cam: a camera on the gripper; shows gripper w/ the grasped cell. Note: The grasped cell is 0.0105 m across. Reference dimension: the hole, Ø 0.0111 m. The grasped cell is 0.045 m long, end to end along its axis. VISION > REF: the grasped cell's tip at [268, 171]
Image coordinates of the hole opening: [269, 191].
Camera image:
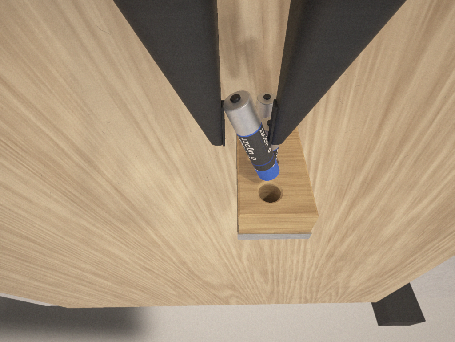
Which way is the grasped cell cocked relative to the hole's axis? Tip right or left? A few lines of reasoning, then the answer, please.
Tip at [268, 171]
30 mm back along its center line: [248, 128]
If it were straight, that would be at [275, 123]
The difference has a component of 25.8 px left
At about 2.63 px/mm, that's 25.8 / 2.63 = 9.8 mm
Its tail end leans asin(9.8 / 30) = 19° that way, so its tip points right
So: right
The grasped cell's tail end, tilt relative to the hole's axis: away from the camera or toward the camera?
toward
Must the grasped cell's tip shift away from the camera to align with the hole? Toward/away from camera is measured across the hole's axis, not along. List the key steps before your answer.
Tip at [268, 171], hole at [269, 191]
Gap along the axis ≈ 9.2 mm
Pushed straight in, it lands at [267, 183]
Its miss has a component of 8.2 px away from the camera
Scale that way ≈ 1.66 px/mm
Offset = 8.2 / 1.66 = 4.9 mm
So: no
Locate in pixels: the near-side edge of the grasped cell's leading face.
[267, 180]
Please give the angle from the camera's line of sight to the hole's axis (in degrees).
33°
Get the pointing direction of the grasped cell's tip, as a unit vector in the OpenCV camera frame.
[0.38, 0.56, 0.73]
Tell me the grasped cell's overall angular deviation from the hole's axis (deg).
20°
